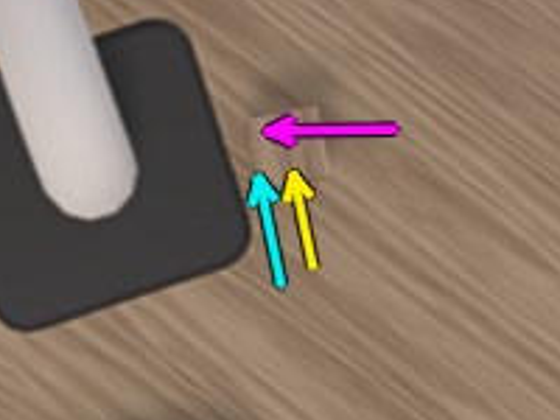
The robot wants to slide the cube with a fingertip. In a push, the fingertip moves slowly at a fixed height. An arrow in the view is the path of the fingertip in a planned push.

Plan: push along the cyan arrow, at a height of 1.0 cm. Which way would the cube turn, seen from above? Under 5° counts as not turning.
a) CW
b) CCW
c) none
a
